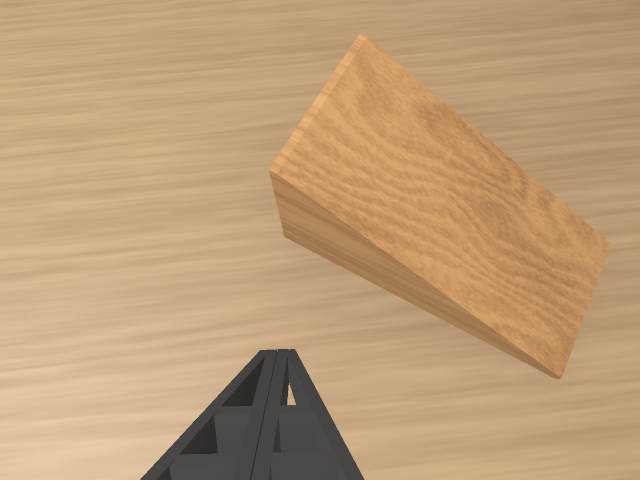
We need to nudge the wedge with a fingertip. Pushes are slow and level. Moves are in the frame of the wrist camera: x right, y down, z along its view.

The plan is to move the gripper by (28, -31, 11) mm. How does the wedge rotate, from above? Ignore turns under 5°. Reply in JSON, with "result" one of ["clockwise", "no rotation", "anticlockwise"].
{"result": "no rotation"}

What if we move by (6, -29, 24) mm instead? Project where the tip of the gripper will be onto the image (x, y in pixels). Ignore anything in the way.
(308, 229)

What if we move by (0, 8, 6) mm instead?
(280, 390)

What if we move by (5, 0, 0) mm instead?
(302, 361)

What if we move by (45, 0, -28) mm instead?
(543, 406)
